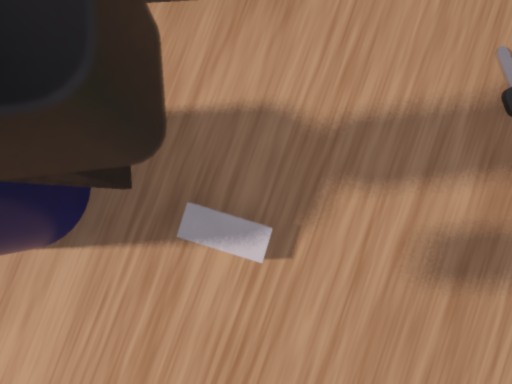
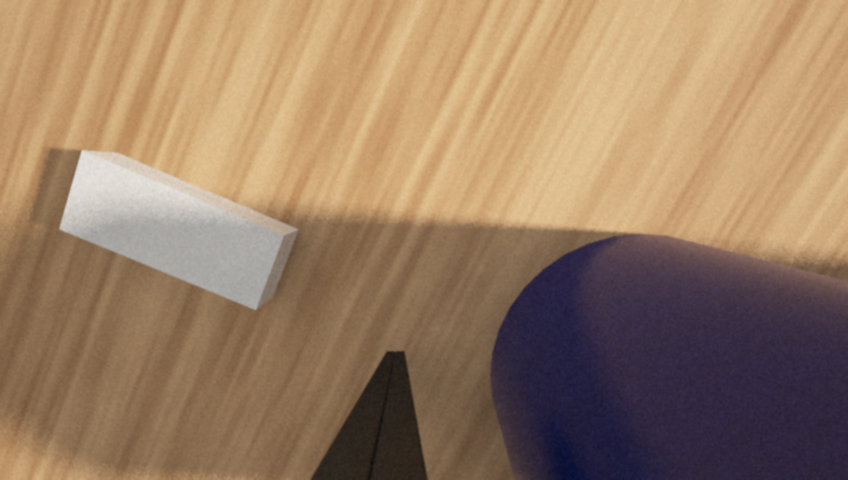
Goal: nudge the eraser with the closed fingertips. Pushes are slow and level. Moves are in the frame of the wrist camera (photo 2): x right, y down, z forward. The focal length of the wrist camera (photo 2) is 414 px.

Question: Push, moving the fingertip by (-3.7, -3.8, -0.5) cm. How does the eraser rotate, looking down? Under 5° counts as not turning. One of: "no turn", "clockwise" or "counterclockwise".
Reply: counterclockwise

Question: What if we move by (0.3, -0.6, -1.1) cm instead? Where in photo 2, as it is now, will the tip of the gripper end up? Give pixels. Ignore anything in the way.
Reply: (406, 360)

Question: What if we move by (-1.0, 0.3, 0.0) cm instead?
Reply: (360, 382)

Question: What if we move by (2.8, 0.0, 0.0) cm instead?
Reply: (498, 372)

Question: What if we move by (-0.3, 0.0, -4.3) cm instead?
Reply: (364, 451)
